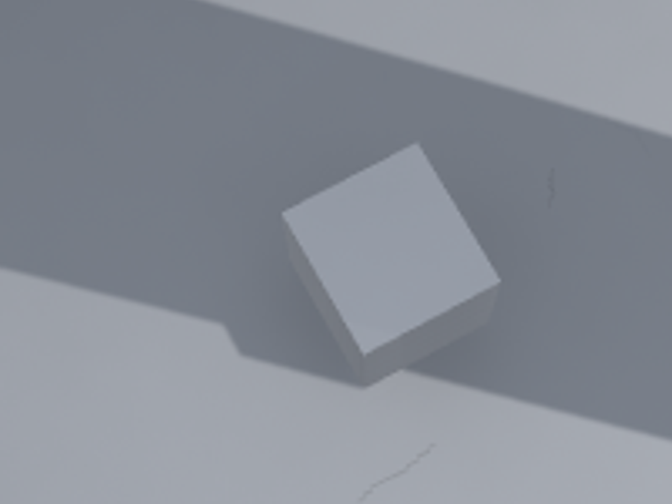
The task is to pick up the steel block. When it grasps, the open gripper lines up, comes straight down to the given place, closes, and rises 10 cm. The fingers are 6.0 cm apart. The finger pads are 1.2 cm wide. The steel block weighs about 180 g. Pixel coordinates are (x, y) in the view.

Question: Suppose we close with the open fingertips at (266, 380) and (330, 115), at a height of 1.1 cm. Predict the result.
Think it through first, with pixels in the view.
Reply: Way in: clear.
The fingers overlap it by 1.1 cm from their tips.
They meet a corner or a slope.
That's too steep for friction to hold.
Answer: It slips out as the fingers close.
